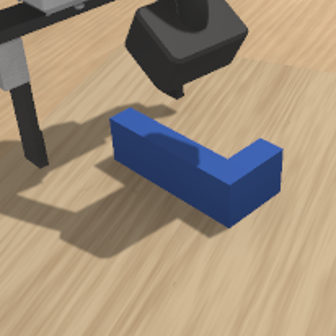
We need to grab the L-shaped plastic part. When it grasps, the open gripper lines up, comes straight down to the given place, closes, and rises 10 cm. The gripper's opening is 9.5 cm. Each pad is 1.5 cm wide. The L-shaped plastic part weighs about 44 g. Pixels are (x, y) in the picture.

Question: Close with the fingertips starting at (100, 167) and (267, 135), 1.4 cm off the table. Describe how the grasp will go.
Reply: It's held firmly, and lifts cleanly.
